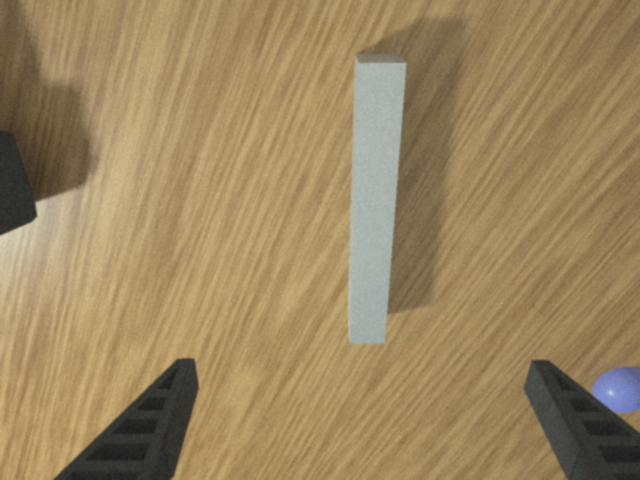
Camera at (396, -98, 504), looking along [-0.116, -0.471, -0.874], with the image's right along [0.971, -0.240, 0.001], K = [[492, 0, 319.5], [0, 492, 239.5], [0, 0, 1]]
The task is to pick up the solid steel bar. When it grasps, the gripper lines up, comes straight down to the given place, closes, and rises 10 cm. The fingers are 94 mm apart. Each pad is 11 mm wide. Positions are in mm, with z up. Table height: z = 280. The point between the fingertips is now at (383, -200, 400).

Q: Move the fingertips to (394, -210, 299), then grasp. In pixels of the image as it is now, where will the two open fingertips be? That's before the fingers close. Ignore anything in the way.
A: (274, 228) and (473, 230)

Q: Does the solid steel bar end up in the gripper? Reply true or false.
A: true

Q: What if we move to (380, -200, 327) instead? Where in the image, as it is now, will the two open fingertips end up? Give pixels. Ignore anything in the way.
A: (228, 247) and (454, 248)

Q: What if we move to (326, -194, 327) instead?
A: (103, 262) and (325, 263)

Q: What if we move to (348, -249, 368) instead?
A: (176, 419) and (413, 420)

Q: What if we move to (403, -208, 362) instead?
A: (281, 303) and (545, 304)
